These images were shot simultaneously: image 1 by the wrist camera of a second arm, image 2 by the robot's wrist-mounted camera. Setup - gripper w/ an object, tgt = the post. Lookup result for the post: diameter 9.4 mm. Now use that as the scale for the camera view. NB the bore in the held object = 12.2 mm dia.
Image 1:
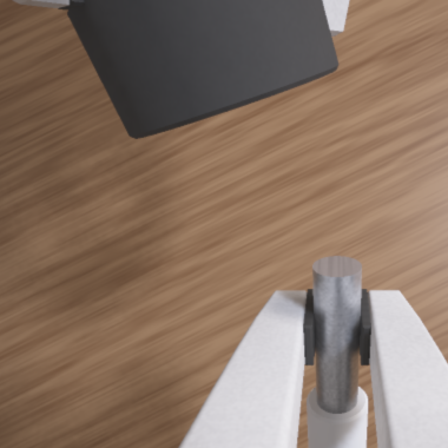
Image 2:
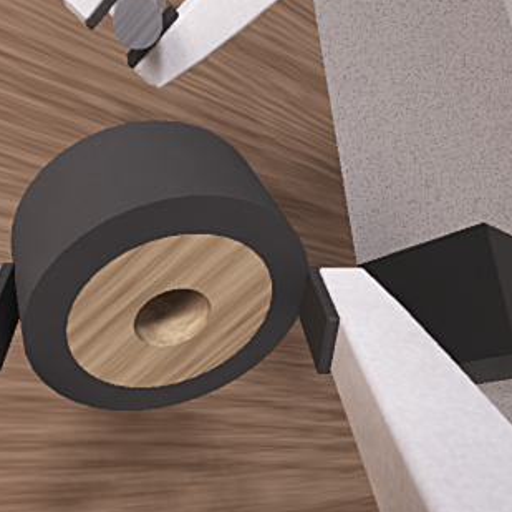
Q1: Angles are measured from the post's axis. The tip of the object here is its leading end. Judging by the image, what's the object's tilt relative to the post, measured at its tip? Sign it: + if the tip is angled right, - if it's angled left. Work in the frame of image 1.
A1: 16°

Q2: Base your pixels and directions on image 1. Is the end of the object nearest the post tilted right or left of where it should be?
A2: right

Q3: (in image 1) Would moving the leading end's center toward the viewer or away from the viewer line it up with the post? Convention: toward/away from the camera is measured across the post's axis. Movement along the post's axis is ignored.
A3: toward

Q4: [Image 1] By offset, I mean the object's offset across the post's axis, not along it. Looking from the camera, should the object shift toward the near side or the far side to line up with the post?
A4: Near side

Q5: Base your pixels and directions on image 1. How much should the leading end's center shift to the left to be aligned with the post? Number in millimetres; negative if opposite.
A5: -17.8

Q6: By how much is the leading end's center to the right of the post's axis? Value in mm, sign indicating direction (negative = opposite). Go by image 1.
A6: -17.8
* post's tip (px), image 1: (337, 266)
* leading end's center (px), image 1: (237, 103)
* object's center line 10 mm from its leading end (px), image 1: (217, 50)
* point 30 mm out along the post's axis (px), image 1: (337, 92)
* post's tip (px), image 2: (137, 23)
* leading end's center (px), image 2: (140, 233)
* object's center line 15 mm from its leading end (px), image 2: (162, 290)
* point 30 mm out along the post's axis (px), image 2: (139, 57)
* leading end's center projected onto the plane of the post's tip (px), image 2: (138, 175)
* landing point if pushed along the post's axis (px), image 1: (249, 225)

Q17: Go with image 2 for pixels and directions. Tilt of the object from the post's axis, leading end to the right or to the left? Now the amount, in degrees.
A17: 12° left

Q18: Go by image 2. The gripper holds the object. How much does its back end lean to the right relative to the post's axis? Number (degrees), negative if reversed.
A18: 12
